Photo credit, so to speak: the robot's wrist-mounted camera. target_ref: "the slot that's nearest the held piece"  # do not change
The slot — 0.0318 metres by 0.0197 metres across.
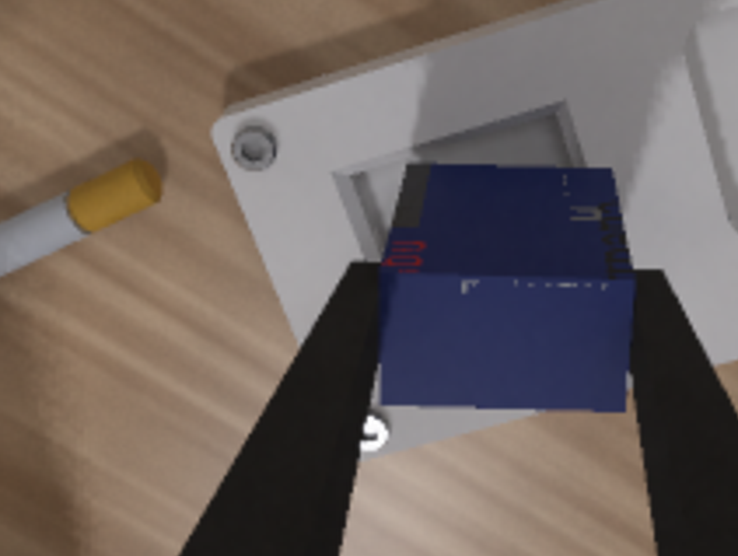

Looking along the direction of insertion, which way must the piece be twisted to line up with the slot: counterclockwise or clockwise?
counterclockwise
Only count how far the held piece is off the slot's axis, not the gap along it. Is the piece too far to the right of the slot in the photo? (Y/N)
Y
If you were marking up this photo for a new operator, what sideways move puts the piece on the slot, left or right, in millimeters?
Left, 5 mm
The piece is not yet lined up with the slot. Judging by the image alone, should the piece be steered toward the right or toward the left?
Toward the left
